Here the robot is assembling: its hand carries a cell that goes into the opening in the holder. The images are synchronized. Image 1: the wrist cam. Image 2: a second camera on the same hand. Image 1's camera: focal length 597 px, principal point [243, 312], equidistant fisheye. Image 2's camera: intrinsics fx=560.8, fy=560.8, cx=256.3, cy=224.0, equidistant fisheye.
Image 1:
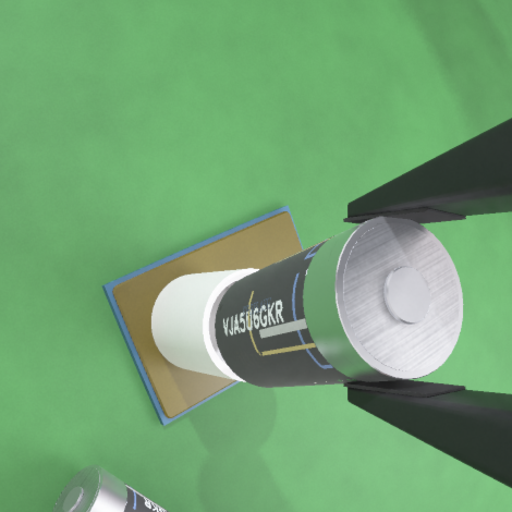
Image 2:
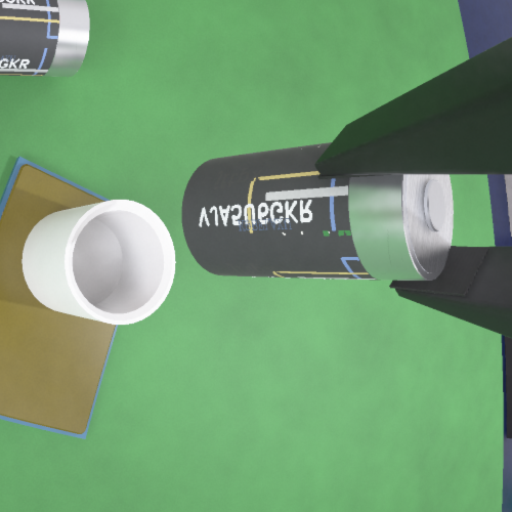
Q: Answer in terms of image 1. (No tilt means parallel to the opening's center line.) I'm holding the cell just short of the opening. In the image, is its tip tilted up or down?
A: Down
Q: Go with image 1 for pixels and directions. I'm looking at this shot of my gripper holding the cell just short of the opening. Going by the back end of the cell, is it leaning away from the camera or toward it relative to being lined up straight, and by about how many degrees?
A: Toward the camera, 8°
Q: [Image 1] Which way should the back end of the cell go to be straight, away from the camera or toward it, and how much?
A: Away from the camera, 8 degrees.
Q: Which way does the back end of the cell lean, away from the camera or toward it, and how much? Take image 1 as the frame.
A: Toward the camera, 8 degrees.
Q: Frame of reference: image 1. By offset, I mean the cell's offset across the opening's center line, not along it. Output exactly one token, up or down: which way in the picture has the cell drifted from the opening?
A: down
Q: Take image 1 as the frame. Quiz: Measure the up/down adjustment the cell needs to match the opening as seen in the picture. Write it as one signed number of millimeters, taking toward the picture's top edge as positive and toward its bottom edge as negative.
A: +1.0 mm
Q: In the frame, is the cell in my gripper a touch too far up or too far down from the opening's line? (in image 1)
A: down
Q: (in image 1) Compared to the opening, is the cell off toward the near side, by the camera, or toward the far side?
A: Toward the near side, 17.9 mm.
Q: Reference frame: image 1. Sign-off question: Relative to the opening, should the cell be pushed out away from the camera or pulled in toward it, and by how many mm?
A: Out away from the camera, 17.9 mm
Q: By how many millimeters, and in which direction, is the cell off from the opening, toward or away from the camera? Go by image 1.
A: 17.9 mm toward the camera
